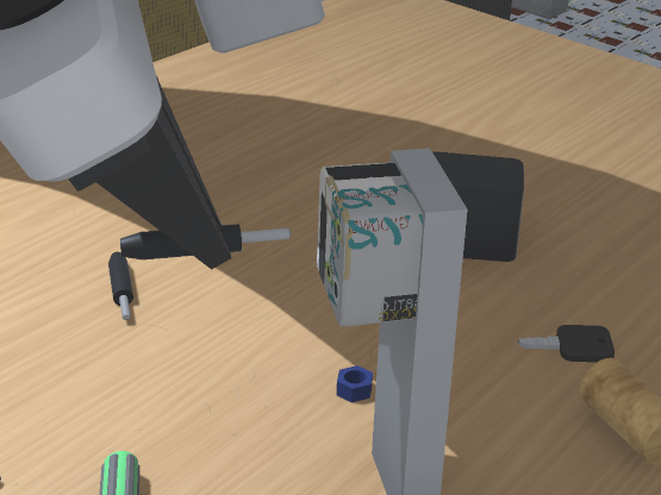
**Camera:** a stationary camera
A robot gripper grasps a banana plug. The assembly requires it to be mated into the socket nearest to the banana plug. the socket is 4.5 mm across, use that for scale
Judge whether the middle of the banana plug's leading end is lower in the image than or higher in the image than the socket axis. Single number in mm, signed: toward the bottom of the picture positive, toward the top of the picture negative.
0

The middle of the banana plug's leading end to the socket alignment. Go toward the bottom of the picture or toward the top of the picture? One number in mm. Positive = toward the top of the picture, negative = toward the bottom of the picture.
0
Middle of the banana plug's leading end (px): x=289, y=233
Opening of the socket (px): x=338, y=229
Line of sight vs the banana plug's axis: 80.5°
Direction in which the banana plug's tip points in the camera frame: [0.94, -0.06, 0.35]
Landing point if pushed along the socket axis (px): x=338, y=229
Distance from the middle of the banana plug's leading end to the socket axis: 0 mm
